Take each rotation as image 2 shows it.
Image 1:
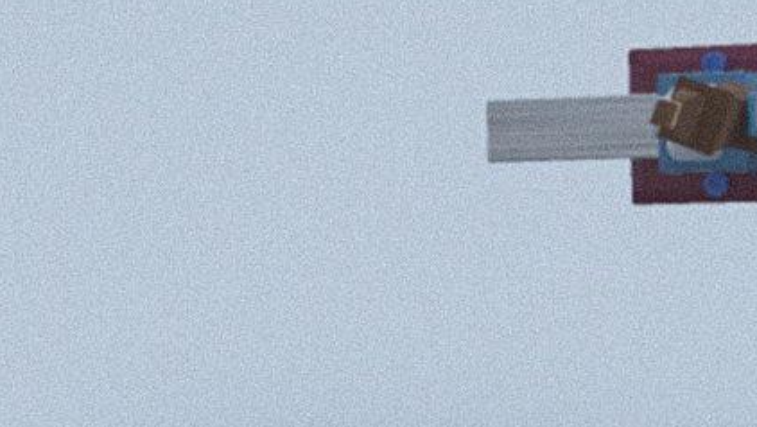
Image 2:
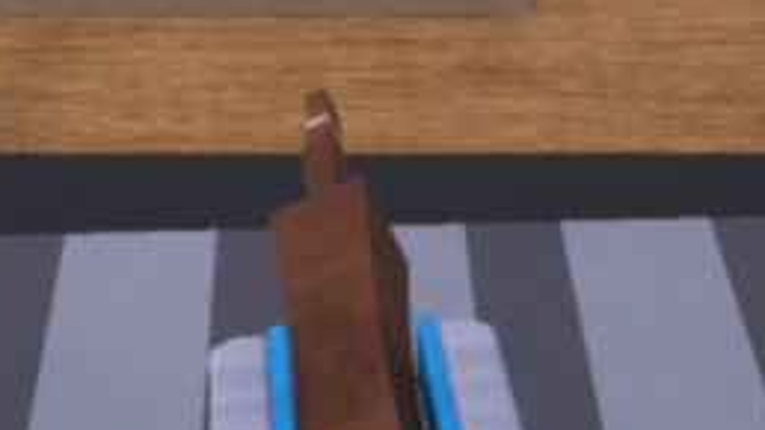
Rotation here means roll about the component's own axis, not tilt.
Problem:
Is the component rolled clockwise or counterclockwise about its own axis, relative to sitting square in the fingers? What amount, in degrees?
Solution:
counterclockwise, 22 degrees
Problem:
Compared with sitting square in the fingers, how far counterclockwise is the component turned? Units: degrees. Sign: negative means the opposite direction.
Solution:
22
